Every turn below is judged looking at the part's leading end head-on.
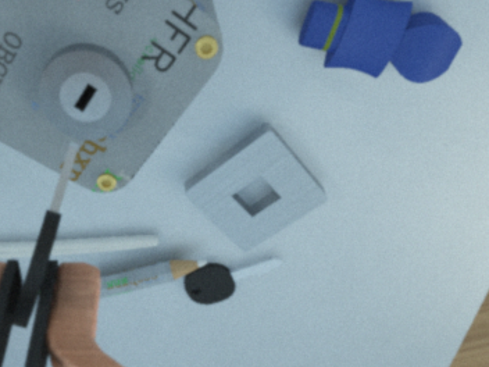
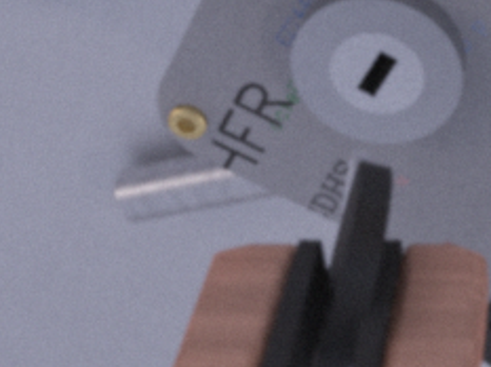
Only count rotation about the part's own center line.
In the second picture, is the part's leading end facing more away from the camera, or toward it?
away
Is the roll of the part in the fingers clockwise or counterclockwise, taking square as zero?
counterclockwise
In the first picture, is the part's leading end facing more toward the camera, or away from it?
away
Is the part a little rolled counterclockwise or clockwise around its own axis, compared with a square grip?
counterclockwise
